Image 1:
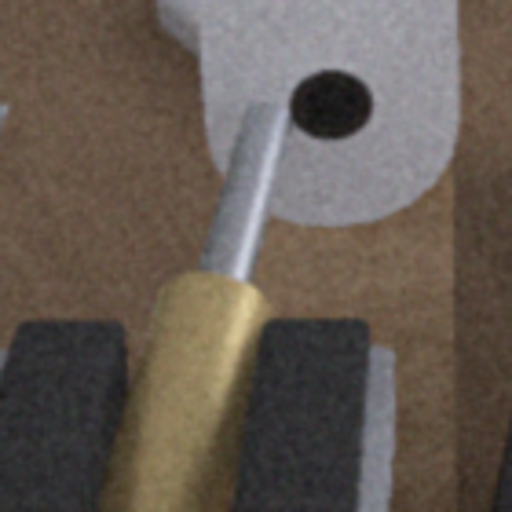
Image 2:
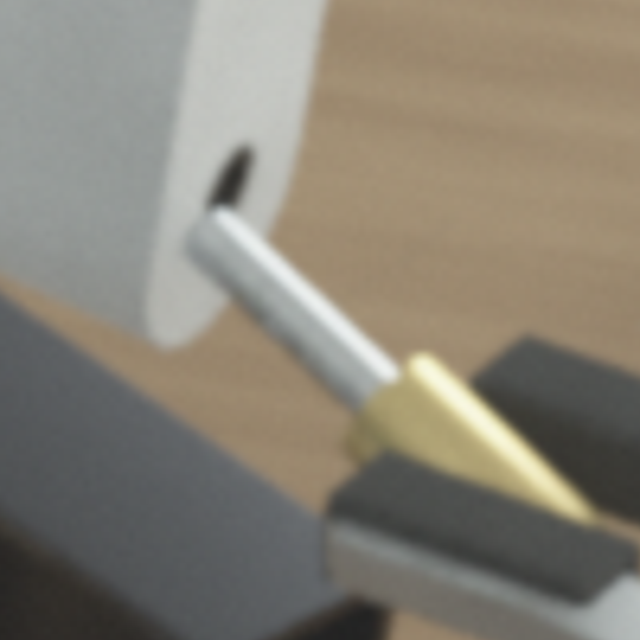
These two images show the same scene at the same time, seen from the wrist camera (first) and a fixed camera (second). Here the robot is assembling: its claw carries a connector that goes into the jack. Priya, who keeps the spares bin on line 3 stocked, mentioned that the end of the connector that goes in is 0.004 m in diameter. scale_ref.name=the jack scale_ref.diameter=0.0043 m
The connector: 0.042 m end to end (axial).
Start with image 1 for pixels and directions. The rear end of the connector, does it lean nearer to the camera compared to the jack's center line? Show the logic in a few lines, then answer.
Leading end at x=269, y=115
30 mm back along its center line: x=174, y=461
If it were straight, that would be at x=262, y=391
The difference has a component of 85.0 px further from the camera
At about 11.85 px/mm, that's 85.0 / 11.85 = 7.2 mm
Its rear end leans asin(7.2 / 30) = 14° that way, so its leading end points nearer to the camera
Final answer: No

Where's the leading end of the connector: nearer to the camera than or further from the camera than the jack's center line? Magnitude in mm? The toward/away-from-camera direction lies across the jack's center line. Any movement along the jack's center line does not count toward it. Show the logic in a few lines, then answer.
Image 1: leading end at x=269, y=115, jack at x=331, y=105
Image 2: leading end at x=199, y=228, jack at x=228, y=188
Let g be the gap along the axis, d the offset away from image 1's camera, and s the offset to the right in image 1
s ≈ -4.8 mm
In image 1 it looks 0.6 mm out along the axis: 0.57 g + 0.82 d + 0.02 s = 0.6
In image 2 it looks -0.7 mm out along the axis: 0.94 g + 0.19 d + 0.27 s = -0.7
Solving: g = 0.5 mm, d = 0.5 mm
Final answer: Further, 0.5 mm

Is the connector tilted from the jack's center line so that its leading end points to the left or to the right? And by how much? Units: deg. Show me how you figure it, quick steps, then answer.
Leading end at x=269, y=115
30 mm back along its center line: x=174, y=461
If it were straight, that would be at x=262, y=391
The difference has a component of 90.8 px to the left
At about 15.46 px/mm, that's 90.8 / 15.46 = 5.9 mm
Its rear end leans asin(5.9 / 30) = 11° that way, so its leading end points to the right
Final answer: Right, 11 degrees

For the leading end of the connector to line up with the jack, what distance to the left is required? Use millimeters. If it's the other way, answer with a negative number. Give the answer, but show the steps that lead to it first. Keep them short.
Leading end at x=269, y=115, jack at x=331, y=105
Gap along the axis ≈ 0.6 mm
Pushed straight in, it lands at x=269, y=110
Its miss has a component of 61.7 px to the left
Scale that way ≈ 12.87 px/mm
Offset = 61.7 / 12.87 = 4.8 mm
Final answer: -4.8
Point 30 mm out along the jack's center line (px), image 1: x=337, y=377
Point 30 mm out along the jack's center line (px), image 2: x=626, y=366
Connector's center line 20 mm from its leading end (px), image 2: x=409, y=427
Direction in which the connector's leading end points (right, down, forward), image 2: [-0.64, -0.68, 0.35]
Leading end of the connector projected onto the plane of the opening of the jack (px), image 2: x=191, y=225

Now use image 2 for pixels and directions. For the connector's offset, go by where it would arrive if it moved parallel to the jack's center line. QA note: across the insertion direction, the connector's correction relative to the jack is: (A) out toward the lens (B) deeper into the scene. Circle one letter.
B

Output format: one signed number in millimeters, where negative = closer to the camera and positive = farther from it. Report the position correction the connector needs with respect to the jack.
3.6
